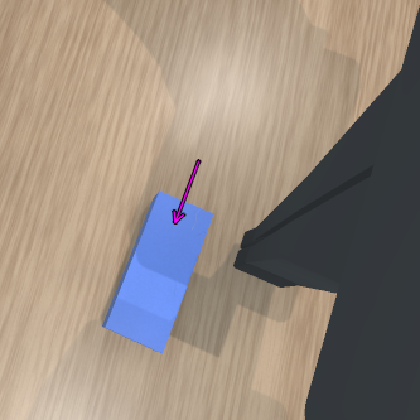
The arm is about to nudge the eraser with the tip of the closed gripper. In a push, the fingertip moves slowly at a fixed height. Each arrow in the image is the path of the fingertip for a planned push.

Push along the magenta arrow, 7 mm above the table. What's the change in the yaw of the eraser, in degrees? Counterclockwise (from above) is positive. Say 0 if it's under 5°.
0
